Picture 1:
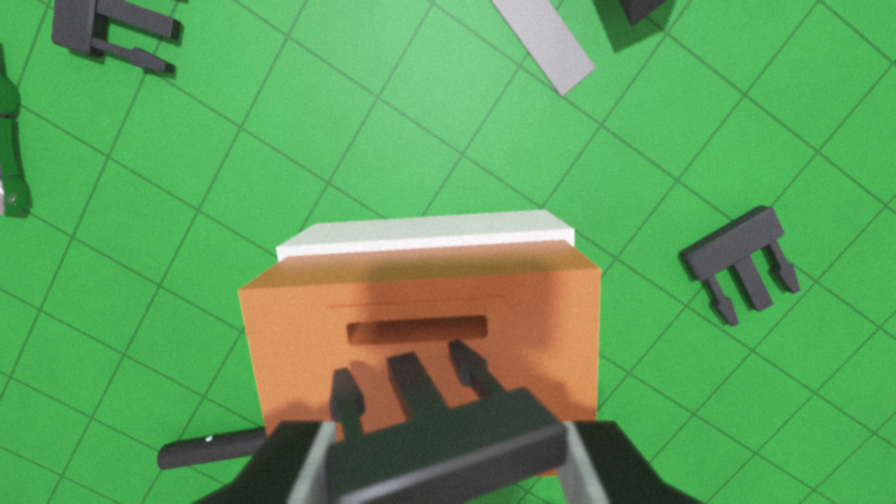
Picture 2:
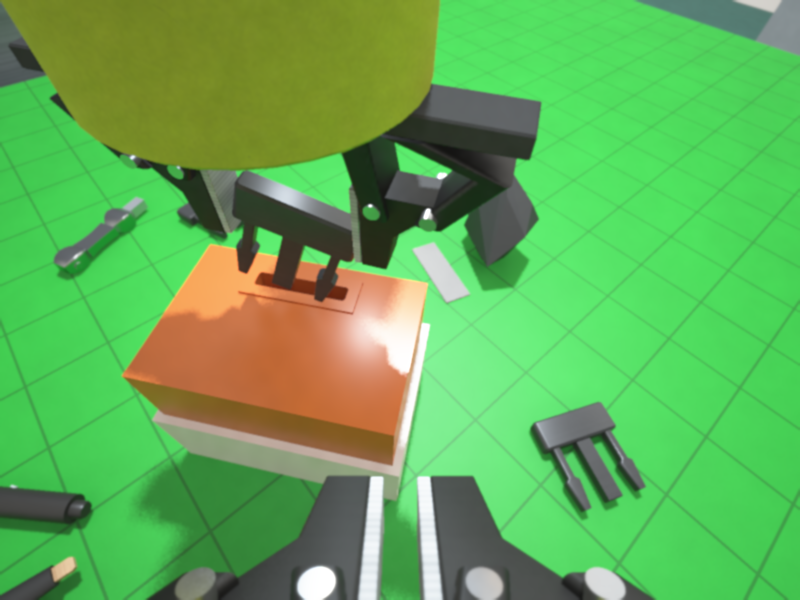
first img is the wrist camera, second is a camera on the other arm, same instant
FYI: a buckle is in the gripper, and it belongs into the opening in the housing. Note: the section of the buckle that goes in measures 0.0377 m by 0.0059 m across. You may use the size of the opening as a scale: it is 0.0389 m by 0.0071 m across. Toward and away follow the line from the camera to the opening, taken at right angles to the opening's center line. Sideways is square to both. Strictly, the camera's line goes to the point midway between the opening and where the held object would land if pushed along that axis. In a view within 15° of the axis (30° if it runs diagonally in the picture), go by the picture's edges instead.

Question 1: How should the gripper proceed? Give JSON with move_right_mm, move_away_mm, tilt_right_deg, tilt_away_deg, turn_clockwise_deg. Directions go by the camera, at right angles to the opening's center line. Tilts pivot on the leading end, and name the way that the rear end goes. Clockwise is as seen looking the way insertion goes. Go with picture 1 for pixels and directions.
{"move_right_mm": 2.6, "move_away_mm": -6.1, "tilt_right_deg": -19, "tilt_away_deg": 7, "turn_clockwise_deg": 1}
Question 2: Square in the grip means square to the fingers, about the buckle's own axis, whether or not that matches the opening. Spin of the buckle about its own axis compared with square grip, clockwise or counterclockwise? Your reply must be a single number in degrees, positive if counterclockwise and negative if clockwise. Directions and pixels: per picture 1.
5
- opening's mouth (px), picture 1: (417, 330)
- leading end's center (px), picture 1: (400, 363)
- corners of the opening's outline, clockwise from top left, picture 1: (345, 322), (487, 314), (488, 338), (348, 346)
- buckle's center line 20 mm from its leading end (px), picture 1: (422, 405)
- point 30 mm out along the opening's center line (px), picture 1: (406, 395)
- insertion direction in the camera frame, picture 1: [0.00, -0.24, 0.97]
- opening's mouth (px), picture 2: (301, 286)
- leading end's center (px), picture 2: (283, 281)
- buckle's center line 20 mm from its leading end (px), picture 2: (291, 249)
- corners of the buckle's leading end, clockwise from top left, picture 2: (243, 259), (326, 291), (322, 302), (237, 270)
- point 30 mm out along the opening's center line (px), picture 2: (287, 233)
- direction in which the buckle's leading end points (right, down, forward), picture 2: [-0.36, 0.53, 0.77]
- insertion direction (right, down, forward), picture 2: [-0.03, 0.60, 0.80]
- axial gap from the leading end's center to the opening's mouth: 8 mm
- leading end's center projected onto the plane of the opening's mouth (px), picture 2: (287, 294)
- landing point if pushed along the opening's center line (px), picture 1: (404, 348)
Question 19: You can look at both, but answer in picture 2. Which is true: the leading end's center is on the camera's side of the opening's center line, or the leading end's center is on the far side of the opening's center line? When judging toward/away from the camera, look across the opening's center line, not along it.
camera's side
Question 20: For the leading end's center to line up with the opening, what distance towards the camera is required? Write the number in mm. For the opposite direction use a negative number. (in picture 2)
-2
